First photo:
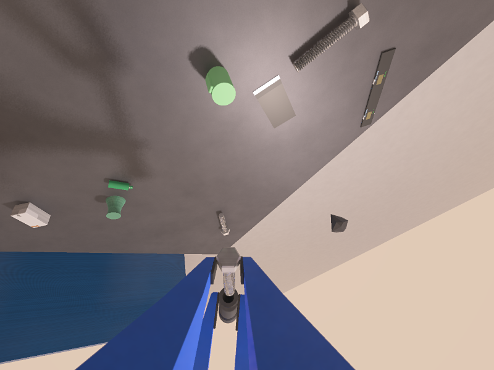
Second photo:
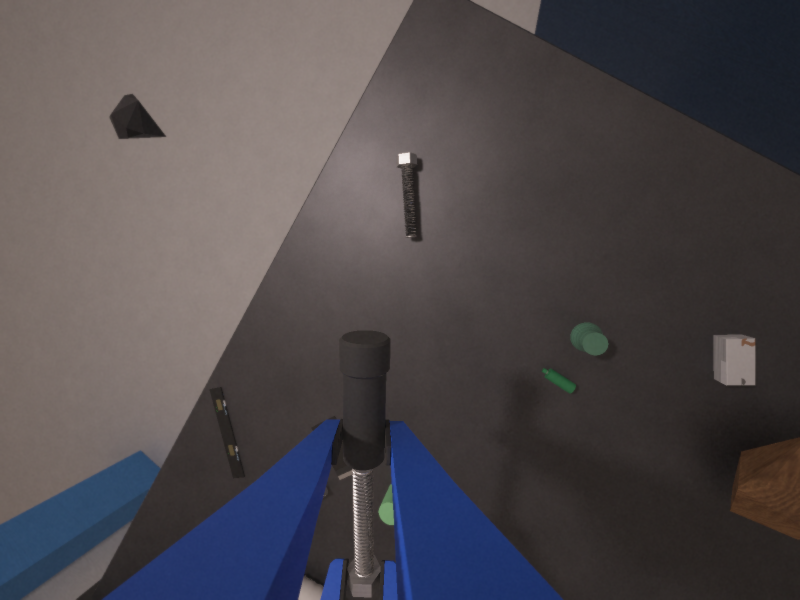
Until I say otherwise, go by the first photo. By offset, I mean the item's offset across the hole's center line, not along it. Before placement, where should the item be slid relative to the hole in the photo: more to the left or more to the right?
It should be slid more to the left.
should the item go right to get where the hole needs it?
no
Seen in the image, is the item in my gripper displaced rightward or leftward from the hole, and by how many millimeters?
Rightward, 1 mm
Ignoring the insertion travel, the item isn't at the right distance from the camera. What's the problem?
It's too far from the camera.
